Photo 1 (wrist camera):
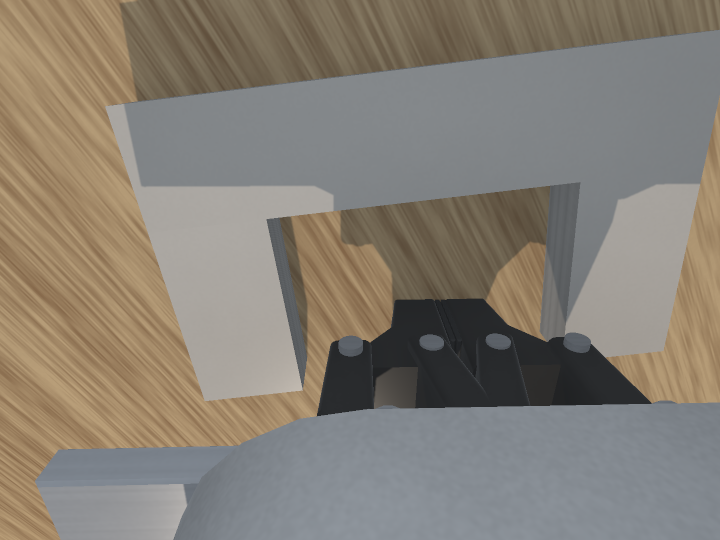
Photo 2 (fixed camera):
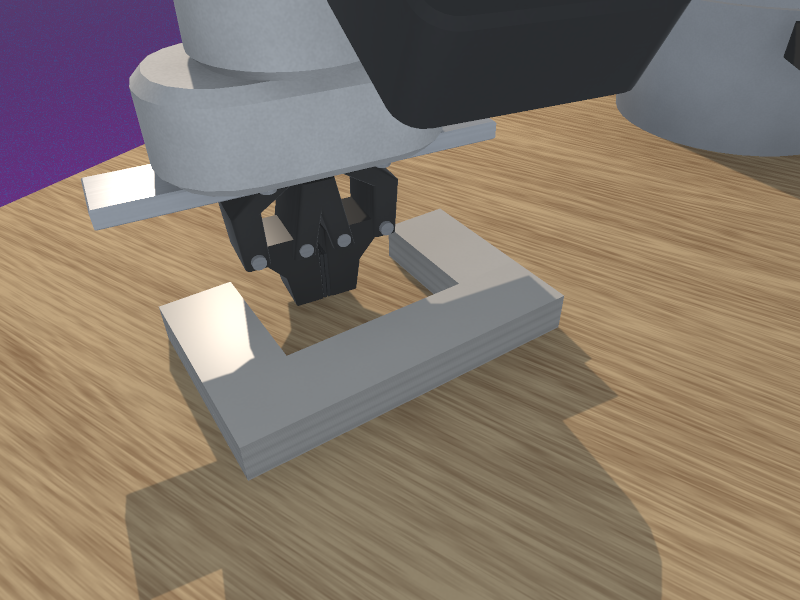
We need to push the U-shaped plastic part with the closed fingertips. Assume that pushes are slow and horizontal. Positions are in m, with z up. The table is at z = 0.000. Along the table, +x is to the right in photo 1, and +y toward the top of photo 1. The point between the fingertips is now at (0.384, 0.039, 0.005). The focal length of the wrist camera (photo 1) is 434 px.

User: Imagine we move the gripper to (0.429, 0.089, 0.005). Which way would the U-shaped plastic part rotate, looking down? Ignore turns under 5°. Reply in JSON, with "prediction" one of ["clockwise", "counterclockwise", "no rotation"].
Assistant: {"prediction": "counterclockwise"}
